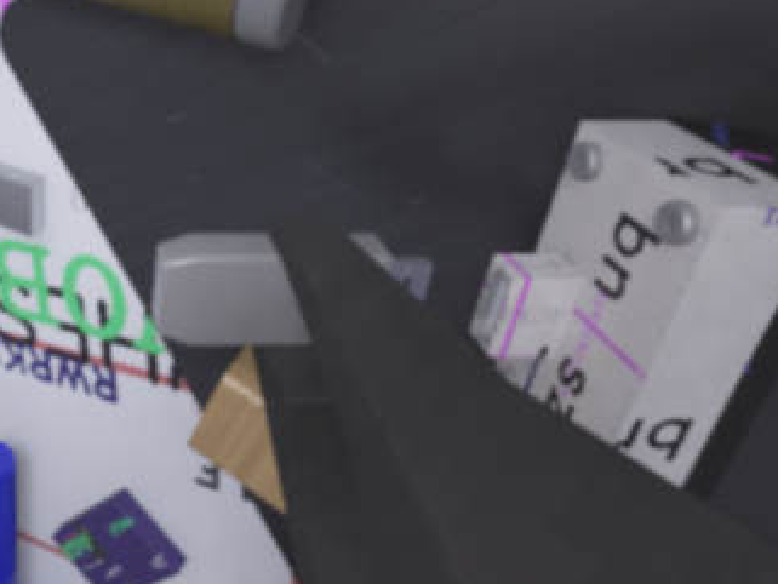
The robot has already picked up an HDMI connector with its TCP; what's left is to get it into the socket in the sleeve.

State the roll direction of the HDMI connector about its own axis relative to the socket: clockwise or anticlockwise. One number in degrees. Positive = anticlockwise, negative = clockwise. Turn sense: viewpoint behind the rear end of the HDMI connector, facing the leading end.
0

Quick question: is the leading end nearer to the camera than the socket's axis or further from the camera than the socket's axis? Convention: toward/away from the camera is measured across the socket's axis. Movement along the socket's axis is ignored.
further

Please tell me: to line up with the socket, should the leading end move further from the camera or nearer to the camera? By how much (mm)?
4.0 mm nearer
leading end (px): [420, 289]
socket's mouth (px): [491, 306]
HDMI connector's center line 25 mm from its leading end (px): [291, 289]
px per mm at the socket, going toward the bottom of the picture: 5.3
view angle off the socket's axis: 60 degrees
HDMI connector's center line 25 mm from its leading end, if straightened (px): [291, 289]
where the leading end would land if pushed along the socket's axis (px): [478, 289]
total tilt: 0 degrees
